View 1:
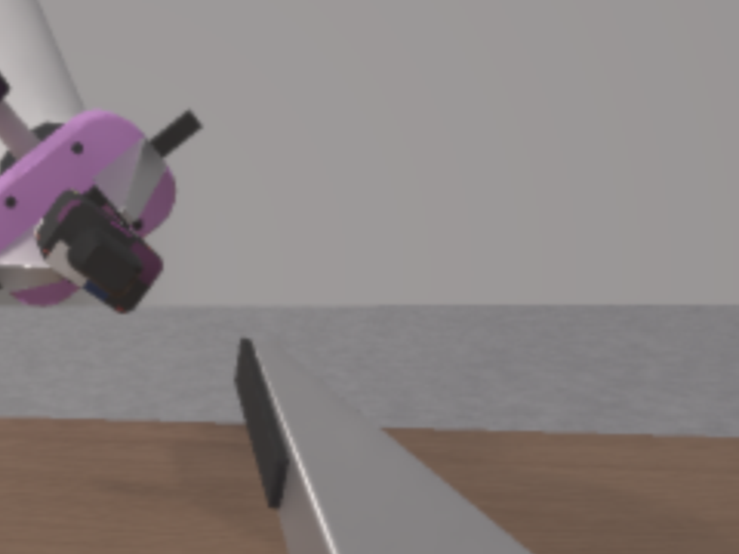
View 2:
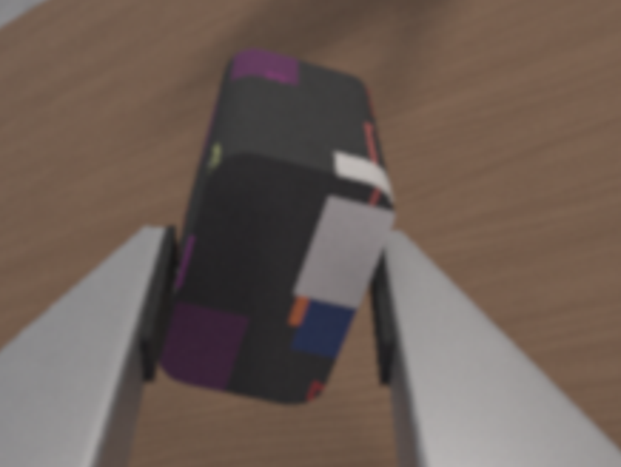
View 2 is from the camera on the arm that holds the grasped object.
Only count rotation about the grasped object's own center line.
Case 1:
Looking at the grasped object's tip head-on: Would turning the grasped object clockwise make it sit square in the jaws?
Yes
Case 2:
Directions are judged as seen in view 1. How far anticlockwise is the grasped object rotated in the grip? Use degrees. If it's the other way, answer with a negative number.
15
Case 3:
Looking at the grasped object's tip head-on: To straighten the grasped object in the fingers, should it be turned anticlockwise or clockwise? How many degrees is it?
15 degrees clockwise
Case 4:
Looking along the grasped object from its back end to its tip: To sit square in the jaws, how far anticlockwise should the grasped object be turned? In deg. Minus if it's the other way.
15
